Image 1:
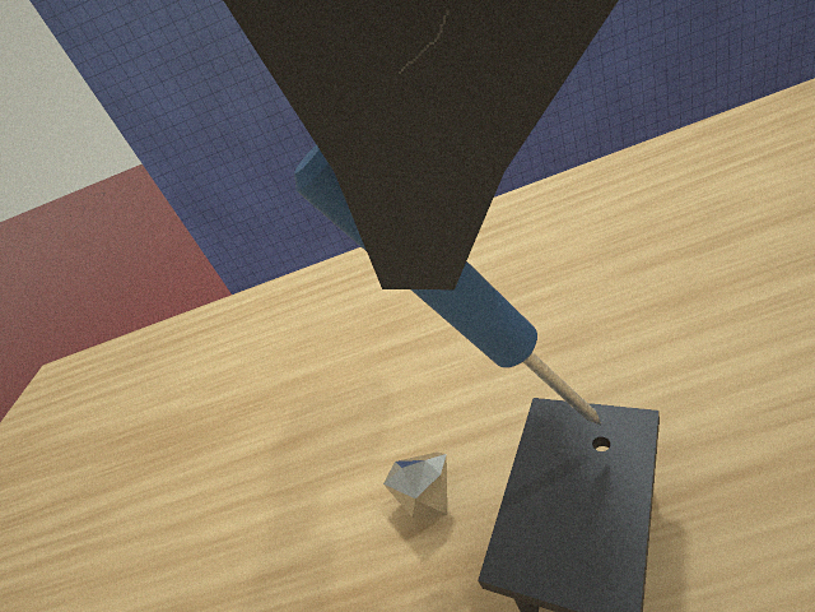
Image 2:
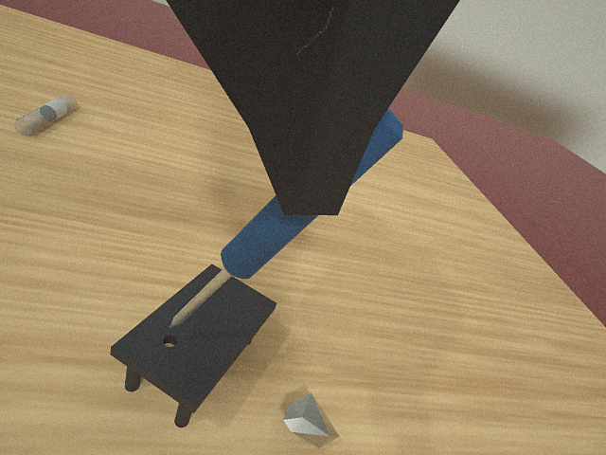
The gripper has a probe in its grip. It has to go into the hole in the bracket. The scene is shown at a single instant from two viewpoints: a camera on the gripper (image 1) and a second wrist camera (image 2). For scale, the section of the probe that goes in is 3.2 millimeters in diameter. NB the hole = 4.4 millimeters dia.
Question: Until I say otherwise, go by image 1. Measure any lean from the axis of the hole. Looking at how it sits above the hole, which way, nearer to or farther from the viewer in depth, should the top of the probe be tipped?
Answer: Away from the viewer
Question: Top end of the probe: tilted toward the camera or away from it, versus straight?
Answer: Toward
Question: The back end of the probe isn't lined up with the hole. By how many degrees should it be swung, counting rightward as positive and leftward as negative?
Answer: +23°
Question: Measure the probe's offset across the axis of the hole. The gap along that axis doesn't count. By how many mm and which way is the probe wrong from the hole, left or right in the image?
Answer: 1 mm right
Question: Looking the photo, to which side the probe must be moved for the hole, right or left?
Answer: Left
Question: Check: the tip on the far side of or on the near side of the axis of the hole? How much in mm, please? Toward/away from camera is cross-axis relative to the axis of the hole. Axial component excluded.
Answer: 0 mm
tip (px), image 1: (600, 424)
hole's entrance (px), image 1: (601, 443)
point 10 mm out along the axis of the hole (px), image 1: (596, 419)
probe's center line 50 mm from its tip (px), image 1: (474, 307)
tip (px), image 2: (170, 327)
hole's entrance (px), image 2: (170, 341)
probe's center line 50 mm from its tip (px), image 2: (268, 232)
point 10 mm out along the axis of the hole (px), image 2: (174, 322)
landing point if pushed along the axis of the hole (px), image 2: (167, 341)
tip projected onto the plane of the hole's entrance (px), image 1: (604, 442)
